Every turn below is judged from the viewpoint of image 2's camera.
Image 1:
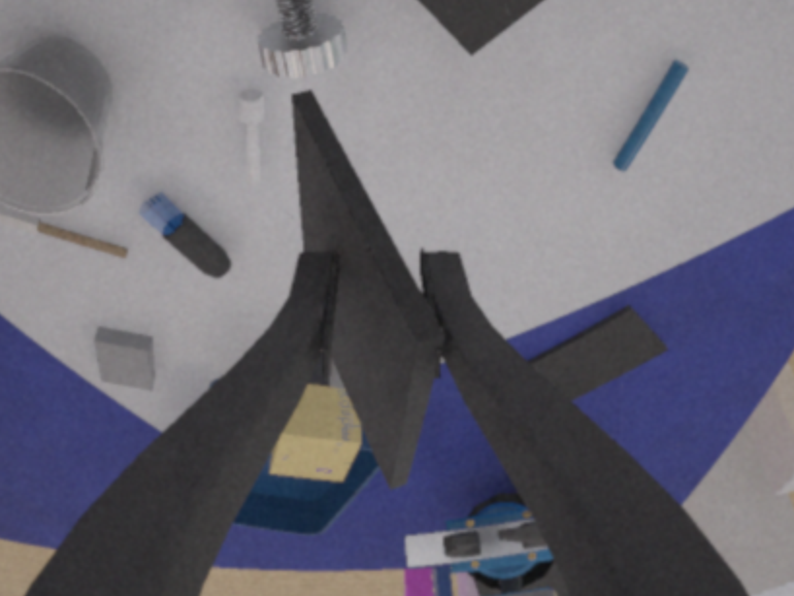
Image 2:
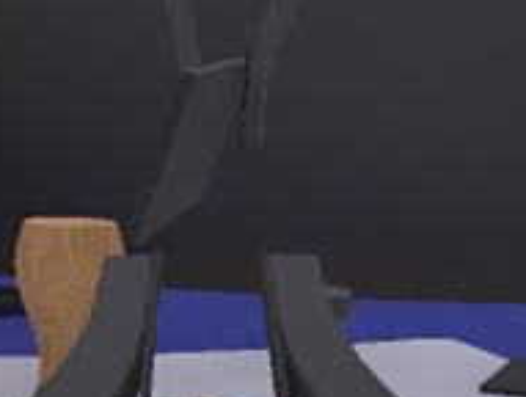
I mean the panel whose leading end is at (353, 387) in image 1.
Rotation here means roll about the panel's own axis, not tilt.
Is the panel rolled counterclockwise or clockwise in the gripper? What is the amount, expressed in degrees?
Clockwise, 22 degrees
